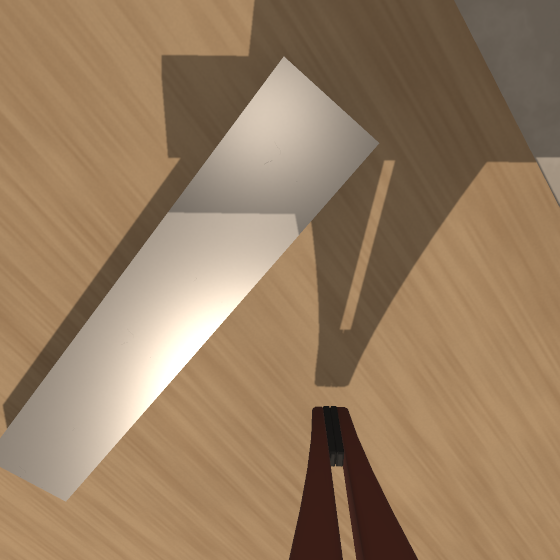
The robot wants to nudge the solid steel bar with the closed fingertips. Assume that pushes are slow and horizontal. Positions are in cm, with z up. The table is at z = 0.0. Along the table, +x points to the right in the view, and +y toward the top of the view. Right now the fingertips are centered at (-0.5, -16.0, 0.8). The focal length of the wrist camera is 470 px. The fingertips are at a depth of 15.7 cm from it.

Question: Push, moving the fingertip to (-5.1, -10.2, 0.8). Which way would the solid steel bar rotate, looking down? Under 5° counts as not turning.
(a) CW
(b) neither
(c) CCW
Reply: c

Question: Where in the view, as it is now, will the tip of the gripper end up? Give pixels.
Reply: (179, 247)
